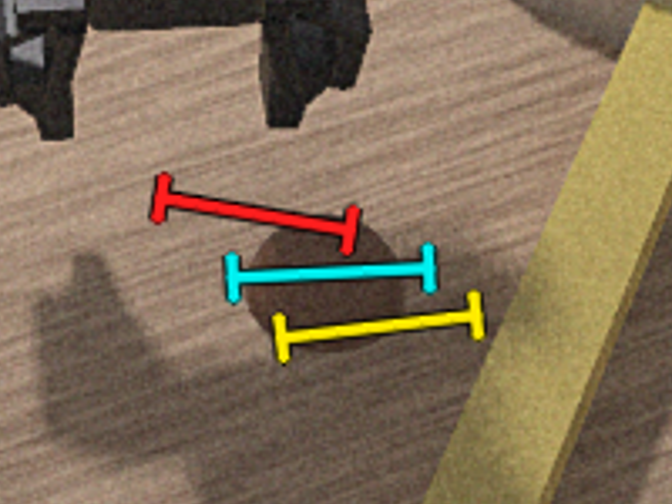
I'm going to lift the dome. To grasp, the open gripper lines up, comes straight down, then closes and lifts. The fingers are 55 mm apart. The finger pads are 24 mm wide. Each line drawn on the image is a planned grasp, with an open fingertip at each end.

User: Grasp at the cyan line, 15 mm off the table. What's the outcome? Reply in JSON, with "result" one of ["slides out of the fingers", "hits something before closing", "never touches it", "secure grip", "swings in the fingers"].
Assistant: {"result": "slides out of the fingers"}
